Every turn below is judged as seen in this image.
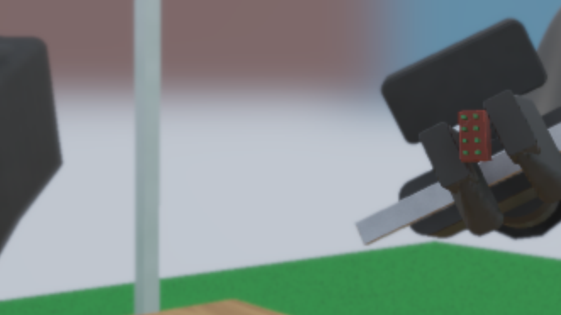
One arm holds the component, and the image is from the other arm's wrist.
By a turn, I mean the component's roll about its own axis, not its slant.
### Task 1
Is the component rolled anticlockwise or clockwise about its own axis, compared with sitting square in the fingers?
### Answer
Clockwise
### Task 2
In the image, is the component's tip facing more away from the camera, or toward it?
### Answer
Toward
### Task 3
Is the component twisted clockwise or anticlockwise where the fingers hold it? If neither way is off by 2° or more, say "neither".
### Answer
Clockwise
